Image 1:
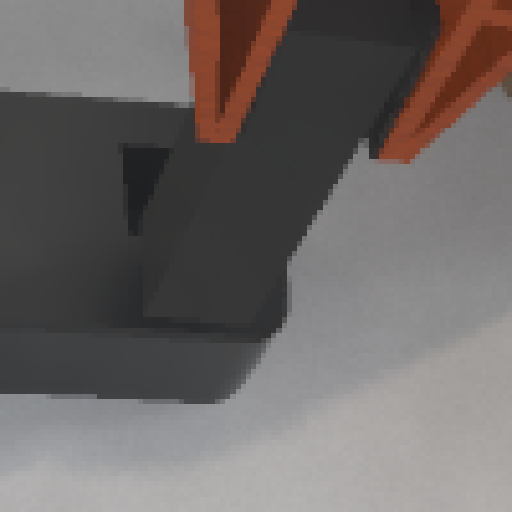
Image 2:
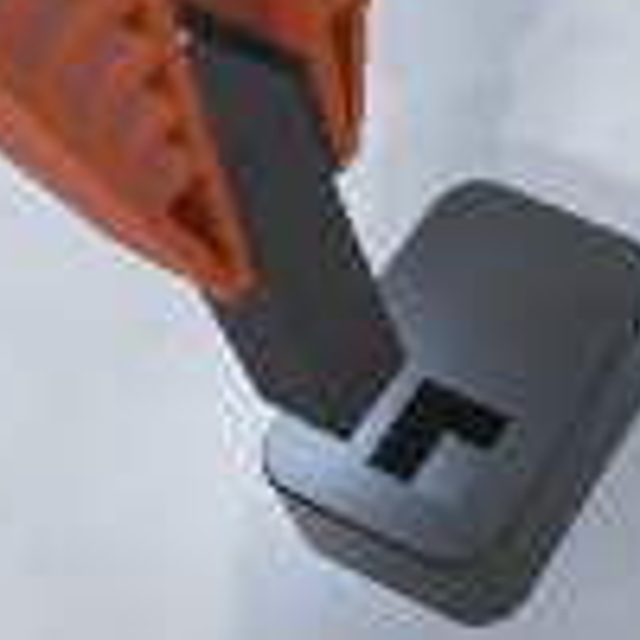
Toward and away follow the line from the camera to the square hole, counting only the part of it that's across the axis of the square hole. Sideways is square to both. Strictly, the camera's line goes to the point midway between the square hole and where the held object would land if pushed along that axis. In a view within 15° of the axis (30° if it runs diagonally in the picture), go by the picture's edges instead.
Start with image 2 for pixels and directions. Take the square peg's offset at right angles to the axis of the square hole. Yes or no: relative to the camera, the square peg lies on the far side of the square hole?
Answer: Yes

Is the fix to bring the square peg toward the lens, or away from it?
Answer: Toward the lens, 11 mm.

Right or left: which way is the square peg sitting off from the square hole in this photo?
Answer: left
